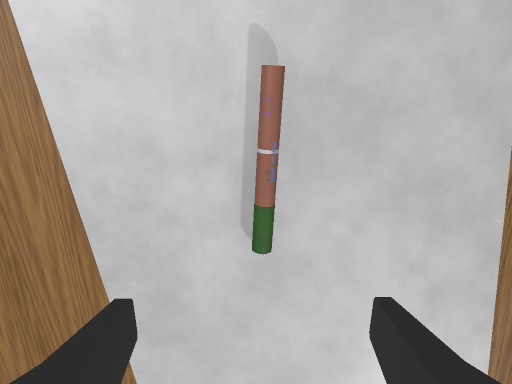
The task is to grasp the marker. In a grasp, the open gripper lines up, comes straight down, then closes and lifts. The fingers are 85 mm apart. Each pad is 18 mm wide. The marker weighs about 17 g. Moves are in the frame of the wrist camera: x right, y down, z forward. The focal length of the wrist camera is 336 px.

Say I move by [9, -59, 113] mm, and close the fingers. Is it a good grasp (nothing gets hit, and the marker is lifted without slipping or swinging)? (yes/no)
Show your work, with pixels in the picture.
Open fingertips: [206, 171] and [328, 171]
Their height above the table: 25 mm
Way in: clear.
Between the pads: nothing. They close 9 mm short of it.
Answer: no
